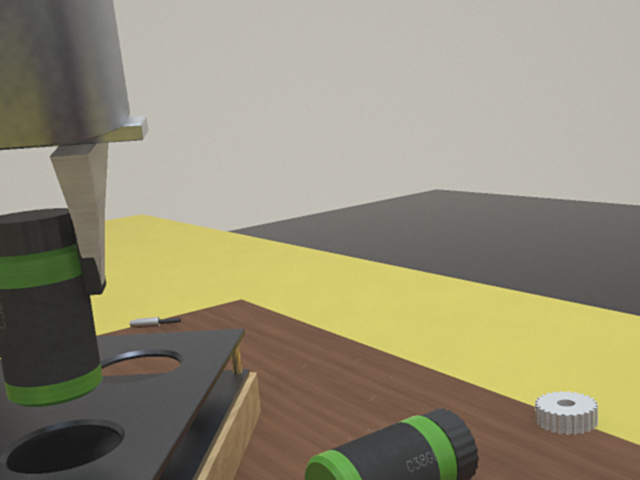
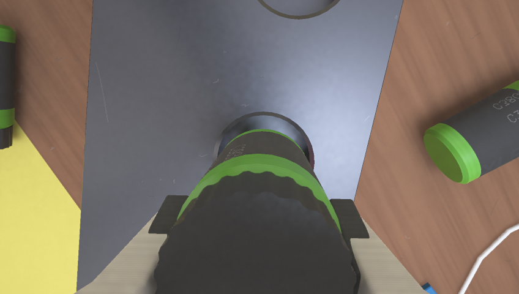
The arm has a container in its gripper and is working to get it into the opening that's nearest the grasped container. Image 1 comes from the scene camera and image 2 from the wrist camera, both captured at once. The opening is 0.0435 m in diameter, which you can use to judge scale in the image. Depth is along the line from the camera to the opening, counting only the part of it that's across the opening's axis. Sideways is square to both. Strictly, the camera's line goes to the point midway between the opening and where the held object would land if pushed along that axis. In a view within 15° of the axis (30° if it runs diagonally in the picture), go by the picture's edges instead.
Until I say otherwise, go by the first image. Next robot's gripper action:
It's lined up and straight, so push it straight in.
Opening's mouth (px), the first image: [64, 444]
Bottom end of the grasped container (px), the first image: [56, 390]
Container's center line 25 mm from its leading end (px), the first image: [46, 329]
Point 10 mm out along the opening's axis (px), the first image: [60, 420]
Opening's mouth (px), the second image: [263, 162]
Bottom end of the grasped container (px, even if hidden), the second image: [262, 173]
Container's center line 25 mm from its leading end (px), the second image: [261, 195]
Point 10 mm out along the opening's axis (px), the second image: [263, 168]
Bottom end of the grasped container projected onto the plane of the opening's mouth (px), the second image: [263, 160]
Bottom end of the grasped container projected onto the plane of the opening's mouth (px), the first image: [65, 443]
